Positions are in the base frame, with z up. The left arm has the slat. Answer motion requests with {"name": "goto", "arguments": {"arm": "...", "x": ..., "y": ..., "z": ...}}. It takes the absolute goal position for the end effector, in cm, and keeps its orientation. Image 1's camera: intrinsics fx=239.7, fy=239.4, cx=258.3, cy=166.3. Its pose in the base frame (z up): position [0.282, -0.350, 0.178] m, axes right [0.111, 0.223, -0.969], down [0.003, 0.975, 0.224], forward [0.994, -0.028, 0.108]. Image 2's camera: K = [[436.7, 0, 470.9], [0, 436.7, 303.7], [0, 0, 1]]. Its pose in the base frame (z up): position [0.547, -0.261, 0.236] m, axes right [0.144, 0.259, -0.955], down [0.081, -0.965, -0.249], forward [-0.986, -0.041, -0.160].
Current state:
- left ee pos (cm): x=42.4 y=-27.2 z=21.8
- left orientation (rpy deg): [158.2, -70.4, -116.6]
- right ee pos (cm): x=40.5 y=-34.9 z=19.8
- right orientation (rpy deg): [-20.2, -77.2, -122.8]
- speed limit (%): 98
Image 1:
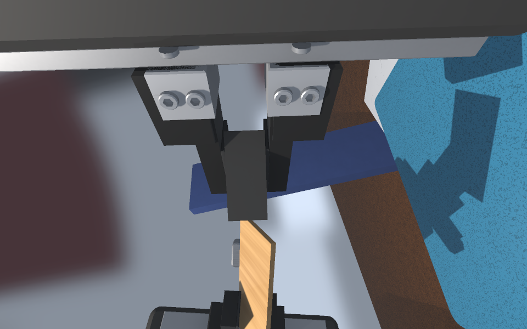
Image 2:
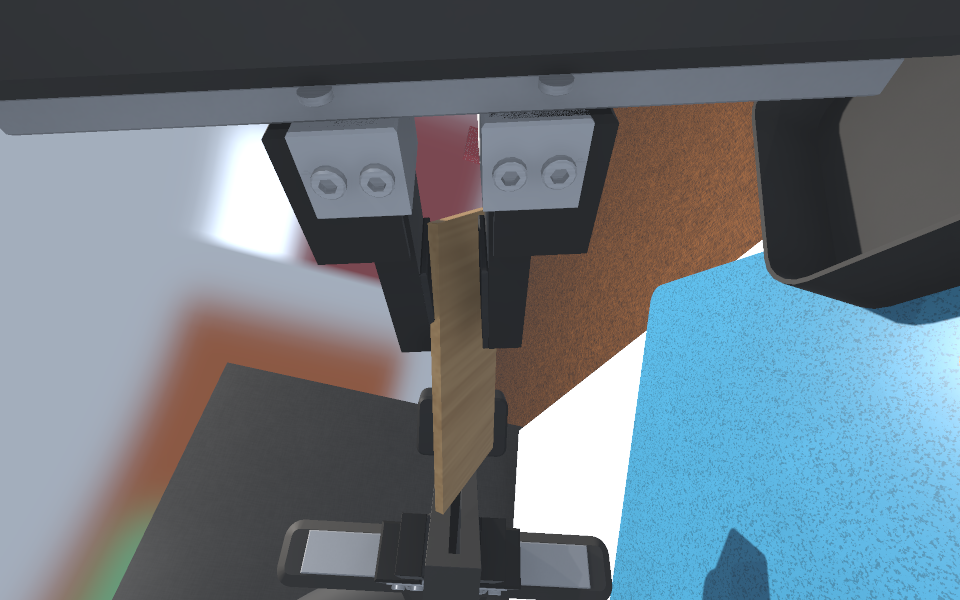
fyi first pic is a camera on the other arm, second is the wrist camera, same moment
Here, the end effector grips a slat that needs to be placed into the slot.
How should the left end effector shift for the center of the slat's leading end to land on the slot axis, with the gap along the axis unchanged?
{"name": "goto", "arguments": {"arm": "left", "x": 42.5, "y": -27.3, "z": 22.1}}
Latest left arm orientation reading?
[158.2, -70.4, -116.6]
